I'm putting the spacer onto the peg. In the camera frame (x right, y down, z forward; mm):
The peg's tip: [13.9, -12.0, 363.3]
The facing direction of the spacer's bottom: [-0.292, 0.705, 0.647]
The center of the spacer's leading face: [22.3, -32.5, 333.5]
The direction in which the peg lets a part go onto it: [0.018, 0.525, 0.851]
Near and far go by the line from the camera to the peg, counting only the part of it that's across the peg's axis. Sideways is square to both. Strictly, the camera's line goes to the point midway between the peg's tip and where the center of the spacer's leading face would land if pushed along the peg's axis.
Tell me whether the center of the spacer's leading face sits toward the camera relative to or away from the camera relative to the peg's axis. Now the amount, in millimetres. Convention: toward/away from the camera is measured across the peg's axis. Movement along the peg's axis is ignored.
Away, 2.4 mm

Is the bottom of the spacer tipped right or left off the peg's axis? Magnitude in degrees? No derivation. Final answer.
Left, 16.9°

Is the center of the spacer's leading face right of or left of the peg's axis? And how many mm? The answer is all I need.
Right, 8.9 mm

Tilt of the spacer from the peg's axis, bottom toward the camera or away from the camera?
Toward
